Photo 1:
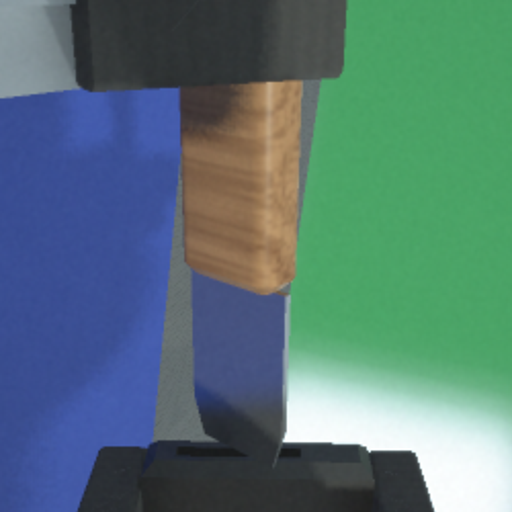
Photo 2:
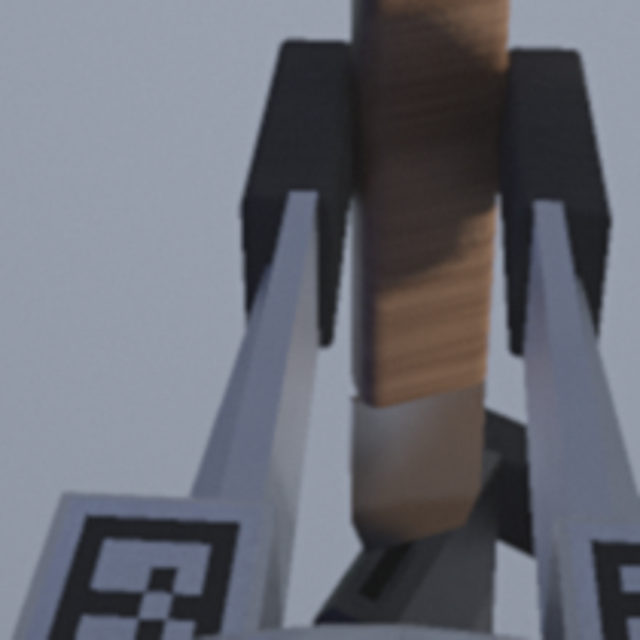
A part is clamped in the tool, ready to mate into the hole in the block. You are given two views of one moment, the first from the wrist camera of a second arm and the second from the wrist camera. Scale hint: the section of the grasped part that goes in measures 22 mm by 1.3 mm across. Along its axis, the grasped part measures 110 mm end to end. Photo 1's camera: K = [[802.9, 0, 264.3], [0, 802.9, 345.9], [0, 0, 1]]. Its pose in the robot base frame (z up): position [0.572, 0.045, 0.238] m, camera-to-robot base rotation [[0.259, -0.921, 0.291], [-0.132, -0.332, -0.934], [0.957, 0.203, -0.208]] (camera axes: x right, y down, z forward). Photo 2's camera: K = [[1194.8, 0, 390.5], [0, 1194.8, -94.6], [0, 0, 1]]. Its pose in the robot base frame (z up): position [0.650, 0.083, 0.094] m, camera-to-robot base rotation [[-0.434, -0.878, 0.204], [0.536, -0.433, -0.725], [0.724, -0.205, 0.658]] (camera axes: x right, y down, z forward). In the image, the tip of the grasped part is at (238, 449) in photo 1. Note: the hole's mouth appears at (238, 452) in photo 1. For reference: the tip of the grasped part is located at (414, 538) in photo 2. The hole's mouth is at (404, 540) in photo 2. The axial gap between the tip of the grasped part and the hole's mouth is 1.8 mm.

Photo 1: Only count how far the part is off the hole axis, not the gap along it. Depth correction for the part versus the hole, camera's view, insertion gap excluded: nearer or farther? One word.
farther
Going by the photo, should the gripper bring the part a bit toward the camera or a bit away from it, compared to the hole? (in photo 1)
A bit away from the camera, 2.0 mm.
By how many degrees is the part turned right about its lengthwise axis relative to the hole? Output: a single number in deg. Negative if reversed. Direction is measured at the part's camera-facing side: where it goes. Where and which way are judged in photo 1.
-41
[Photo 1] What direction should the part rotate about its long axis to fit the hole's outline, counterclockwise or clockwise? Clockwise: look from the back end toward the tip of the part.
Counterclockwise
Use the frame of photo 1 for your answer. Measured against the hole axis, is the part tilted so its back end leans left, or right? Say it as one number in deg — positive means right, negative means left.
0
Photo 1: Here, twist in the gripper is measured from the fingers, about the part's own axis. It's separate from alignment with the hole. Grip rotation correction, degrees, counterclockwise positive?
-21°
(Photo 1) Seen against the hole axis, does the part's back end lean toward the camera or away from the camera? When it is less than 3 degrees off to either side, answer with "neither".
neither
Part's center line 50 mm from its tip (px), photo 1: (238, 190)
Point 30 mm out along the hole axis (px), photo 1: (239, 307)
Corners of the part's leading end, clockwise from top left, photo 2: (364, 550), (462, 522), (463, 525), (365, 554)
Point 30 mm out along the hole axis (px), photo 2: (403, 406)
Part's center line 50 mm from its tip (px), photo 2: (421, 305)
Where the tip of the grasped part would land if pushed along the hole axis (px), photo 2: (414, 545)
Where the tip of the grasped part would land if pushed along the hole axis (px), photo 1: (238, 457)
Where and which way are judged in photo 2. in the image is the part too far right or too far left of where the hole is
too far right
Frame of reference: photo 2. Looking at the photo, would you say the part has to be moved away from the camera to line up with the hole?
Yes
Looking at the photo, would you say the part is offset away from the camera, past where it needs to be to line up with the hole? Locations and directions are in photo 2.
No
